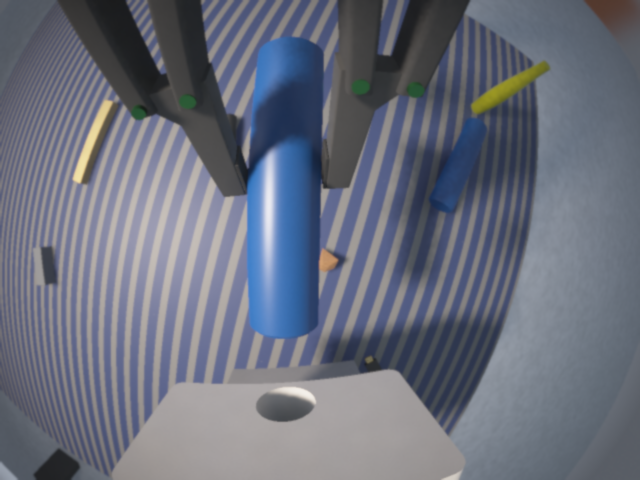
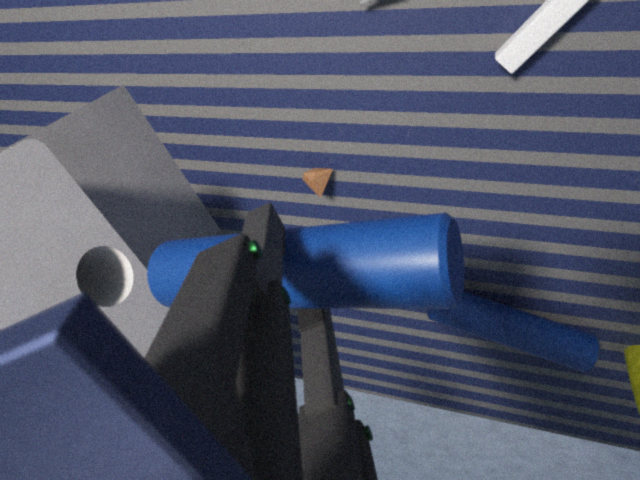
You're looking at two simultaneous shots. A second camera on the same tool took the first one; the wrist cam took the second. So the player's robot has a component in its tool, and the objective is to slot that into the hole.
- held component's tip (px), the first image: (284, 325)
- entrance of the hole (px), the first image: (285, 403)
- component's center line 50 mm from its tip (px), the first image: (283, 210)
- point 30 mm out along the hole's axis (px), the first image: (277, 353)
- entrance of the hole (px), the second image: (106, 276)
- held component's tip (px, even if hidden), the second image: (172, 274)
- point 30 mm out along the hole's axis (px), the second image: (147, 267)
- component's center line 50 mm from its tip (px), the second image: (263, 269)
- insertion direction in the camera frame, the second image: [-0.86, 0.18, 0.47]
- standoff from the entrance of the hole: 44.8 mm
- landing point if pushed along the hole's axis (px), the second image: (108, 286)
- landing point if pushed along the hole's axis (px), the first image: (294, 405)
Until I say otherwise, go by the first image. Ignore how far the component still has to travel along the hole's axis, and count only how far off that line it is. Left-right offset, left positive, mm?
-4.4 mm
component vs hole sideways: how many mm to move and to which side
4.4 mm, left
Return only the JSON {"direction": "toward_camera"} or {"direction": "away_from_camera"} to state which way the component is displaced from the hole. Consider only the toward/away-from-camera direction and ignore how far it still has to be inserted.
{"direction": "toward_camera"}
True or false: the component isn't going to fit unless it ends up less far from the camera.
False
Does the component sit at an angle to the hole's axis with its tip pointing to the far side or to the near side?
far side
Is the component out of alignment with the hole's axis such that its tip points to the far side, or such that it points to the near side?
far side
